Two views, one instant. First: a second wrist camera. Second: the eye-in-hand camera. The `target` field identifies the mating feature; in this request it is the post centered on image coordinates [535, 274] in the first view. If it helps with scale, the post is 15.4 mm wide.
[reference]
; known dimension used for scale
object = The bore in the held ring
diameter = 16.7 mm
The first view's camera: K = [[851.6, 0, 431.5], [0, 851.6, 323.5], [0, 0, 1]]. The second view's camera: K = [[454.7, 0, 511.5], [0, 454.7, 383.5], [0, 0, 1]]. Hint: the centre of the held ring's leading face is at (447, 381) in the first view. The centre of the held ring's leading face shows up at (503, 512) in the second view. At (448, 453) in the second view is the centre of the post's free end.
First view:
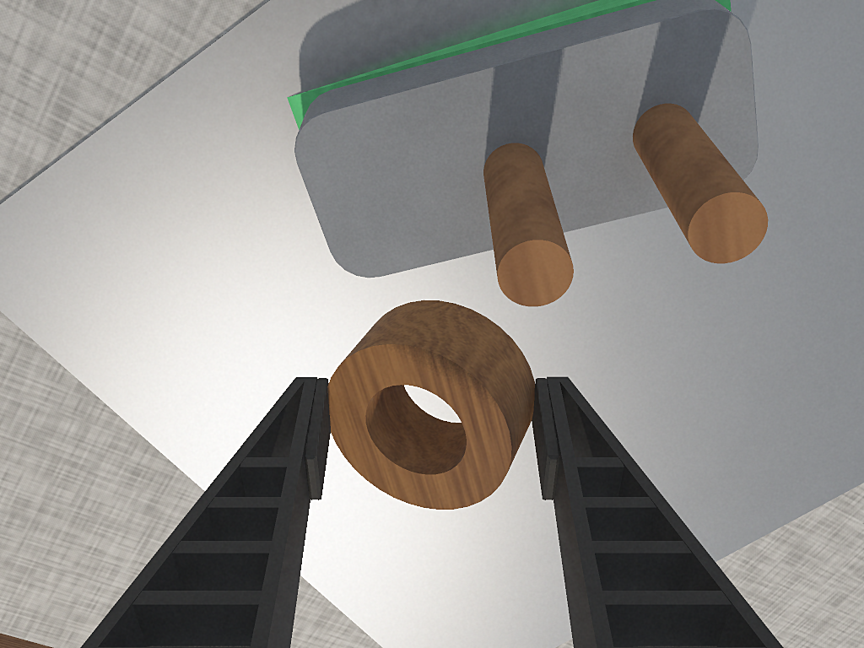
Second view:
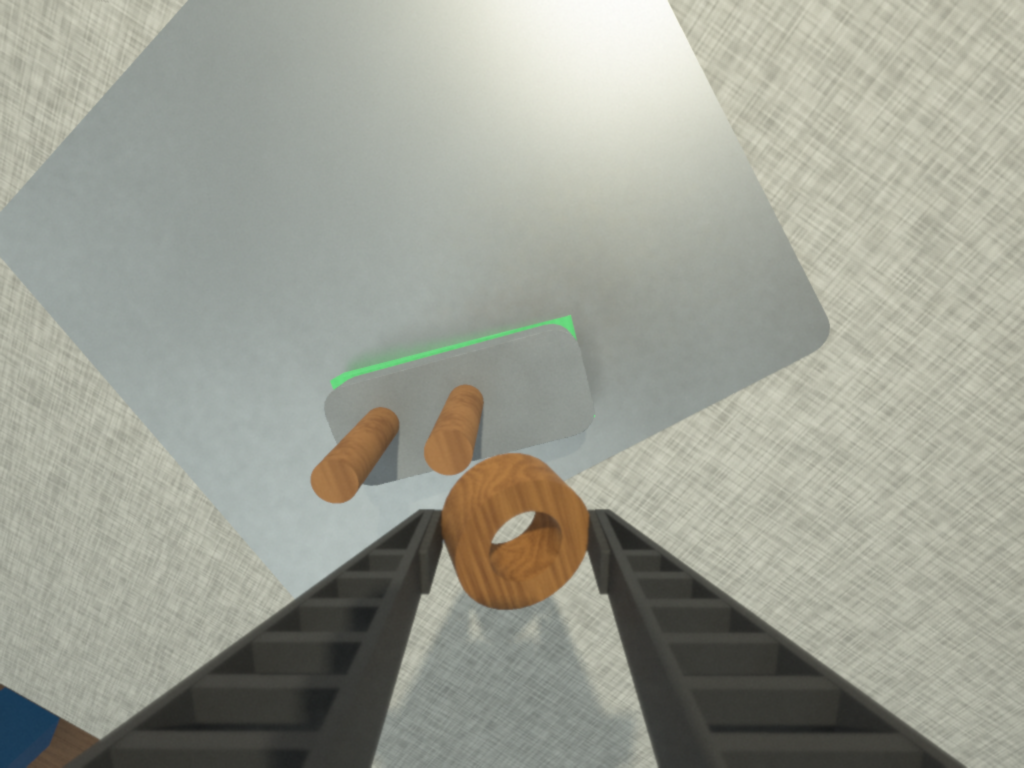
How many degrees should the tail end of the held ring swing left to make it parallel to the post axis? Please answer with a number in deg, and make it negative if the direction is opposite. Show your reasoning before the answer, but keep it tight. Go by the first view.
Leading end at (447, 381)
10 mm back along its center line: (425, 415)
If it were straight, that would be at (448, 418)
The difference has a component of 22.4 px left
At about 6.36 px/mm, that's 22.4 / 6.36 = 3.5 mm
Its tail end leans asin(3.5 / 10) = 20° that way, so its leading end points right
So: -20
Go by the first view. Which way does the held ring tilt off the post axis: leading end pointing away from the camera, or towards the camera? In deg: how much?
away, 4 degrees
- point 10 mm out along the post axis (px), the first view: (540, 299)
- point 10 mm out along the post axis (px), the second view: (443, 467)
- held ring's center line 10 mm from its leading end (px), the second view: (519, 535)
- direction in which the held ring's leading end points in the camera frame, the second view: [-0.35, -0.26, 0.90]
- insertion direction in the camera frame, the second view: [0.00, -0.26, 0.97]
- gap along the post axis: 36.0 mm
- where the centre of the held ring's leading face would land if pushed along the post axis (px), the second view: (506, 451)
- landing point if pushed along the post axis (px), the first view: (444, 276)
